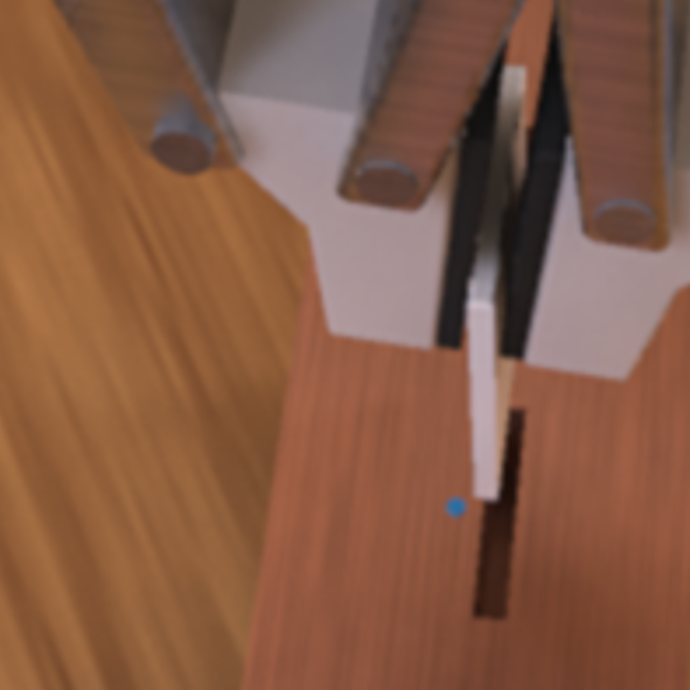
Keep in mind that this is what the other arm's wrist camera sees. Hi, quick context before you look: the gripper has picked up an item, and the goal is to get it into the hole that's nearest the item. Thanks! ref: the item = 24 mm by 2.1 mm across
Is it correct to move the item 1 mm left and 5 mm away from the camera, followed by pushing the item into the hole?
No. That move goes the wrong way. Swing the item's rear end 2° away from the camera, pivoting on its lower end. Move the item 1 mm left and 5 mm towards the camera. Then guide it straight in.
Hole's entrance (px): (499, 510)
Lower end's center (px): (500, 391)
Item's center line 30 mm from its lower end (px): (497, 197)
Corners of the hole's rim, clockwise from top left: (493, 406), (526, 408), (506, 620), (472, 617)
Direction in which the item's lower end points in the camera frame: [0.01, 0.34, 0.94]
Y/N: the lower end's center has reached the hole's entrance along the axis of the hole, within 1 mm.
No
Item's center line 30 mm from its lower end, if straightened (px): (488, 185)
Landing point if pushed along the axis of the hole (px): (504, 472)
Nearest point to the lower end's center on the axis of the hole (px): (495, 432)
